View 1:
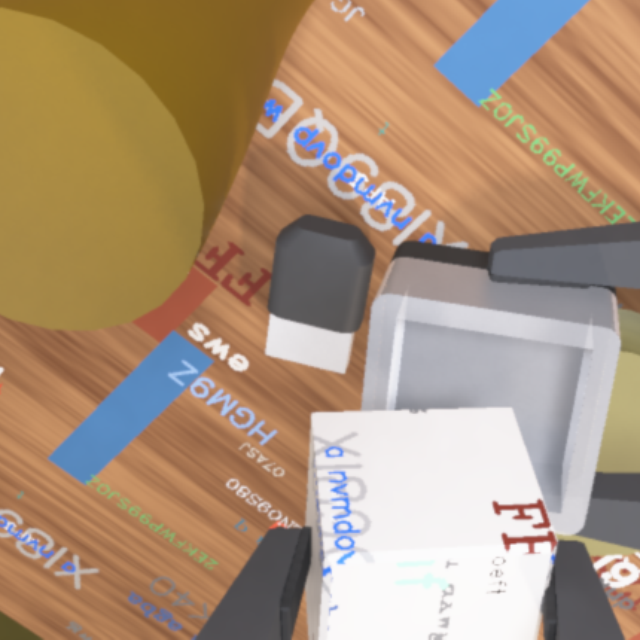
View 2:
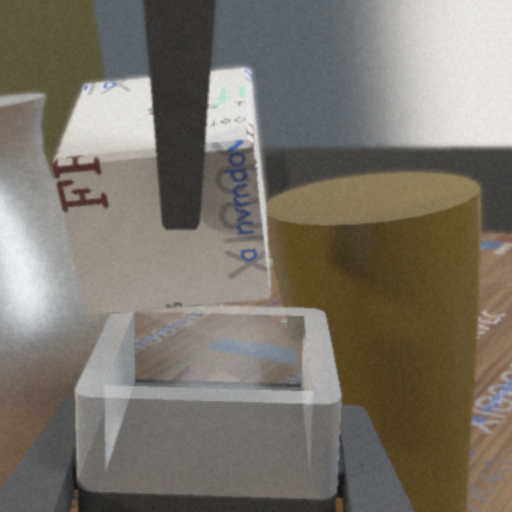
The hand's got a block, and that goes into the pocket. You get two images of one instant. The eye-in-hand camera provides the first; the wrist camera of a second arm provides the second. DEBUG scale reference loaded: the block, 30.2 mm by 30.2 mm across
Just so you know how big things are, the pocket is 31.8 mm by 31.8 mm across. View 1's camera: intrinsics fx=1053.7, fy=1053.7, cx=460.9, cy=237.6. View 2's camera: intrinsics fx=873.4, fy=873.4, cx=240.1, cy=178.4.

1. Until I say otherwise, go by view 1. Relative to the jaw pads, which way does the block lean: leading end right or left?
left
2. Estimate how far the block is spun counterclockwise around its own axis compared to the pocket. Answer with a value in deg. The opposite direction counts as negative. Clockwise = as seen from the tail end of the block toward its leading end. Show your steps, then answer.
Across its leading end, its midline runs from (313, 485) to (491, 478)
Matched to the pocket, that would run from (313, 484) to (491, 479)
So it's rolled about 1° counterclockwise
Answer: 1
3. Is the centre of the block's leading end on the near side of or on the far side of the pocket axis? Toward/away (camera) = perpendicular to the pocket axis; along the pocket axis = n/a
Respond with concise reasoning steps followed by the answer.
View 1: leading end at (404, 482), pocket at (481, 419)
View 2: leading end at (184, 259), pocket at (214, 346)
Let g be the gap along the axis, d the offset away from view 1's camera, and s the offset to the right in view 1
s ≈ -10.1 mm
In view 1 it looks 11.6 mm out along the axis: 0.52 g + 0.85 d + 0.05 s = 11.6
In view 2 it looks 15.3 mm out along the axis: 0.92 g + 0.04 d - 0.39 s = 15.3
Solving: g = 12.1 mm, d = 6.9 mm
Answer: far side
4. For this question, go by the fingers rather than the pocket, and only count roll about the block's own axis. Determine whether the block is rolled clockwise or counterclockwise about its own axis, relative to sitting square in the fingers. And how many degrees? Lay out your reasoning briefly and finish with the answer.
Across its leading end, its midline runs from (313, 485) to (491, 478)
Square in the fingers, that would run from (313, 492) to (492, 472)
So it's rolled about 5° clockwise
Answer: clockwise, 5 degrees
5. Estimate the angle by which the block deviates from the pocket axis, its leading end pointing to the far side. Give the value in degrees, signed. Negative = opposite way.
-6
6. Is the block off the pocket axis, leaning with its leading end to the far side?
no
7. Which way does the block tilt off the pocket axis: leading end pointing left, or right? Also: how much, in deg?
left, 17 degrees
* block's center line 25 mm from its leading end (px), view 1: (428, 608)
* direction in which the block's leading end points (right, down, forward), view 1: [-0.18, -0.50, 0.85]
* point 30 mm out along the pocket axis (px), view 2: (216, 173)
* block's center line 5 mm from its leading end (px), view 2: (180, 235)
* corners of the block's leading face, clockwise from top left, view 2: (115, 224), (261, 210), (265, 300), (94, 315)
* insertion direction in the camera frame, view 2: [-0.02, 0.98, 0.21]
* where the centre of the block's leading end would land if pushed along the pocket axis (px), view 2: (183, 323)
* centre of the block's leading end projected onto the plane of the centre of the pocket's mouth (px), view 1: (414, 440)
